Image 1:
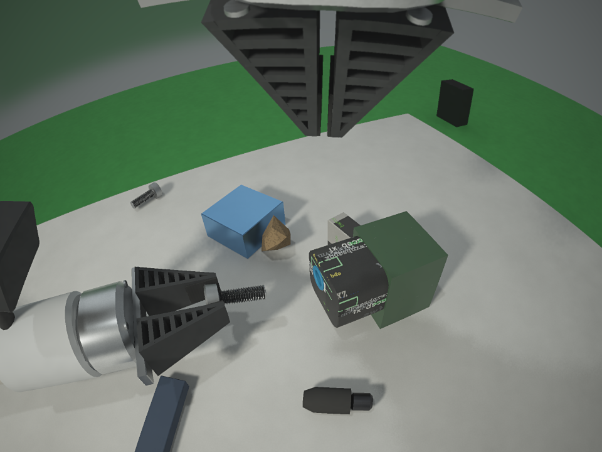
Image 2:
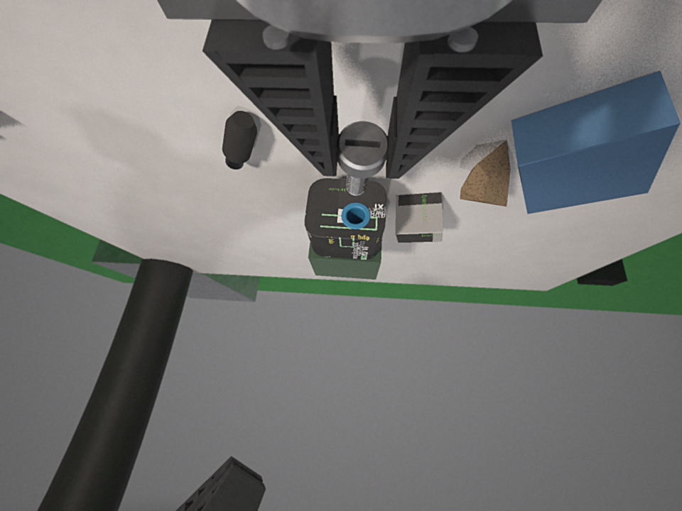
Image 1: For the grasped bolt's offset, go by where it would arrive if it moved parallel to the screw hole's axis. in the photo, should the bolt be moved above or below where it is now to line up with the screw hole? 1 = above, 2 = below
2
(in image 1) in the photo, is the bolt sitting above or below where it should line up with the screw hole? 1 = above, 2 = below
1
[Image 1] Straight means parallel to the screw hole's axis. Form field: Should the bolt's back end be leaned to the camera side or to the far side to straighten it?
The back end should be leaned 6° to the far side.
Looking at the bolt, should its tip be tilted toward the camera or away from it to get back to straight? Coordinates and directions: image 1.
toward
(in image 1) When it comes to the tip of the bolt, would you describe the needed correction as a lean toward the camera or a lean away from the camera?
Toward
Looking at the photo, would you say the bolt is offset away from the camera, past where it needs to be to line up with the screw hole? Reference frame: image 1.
No
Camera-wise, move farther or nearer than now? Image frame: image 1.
Farther
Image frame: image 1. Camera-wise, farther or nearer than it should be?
Nearer
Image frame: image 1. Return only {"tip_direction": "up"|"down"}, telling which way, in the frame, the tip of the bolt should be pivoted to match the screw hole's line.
{"tip_direction": "up"}
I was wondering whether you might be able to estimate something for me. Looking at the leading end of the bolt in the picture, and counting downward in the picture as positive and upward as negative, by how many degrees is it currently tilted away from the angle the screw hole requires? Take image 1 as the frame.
+9°
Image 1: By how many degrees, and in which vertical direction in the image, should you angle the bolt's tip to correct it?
9° up
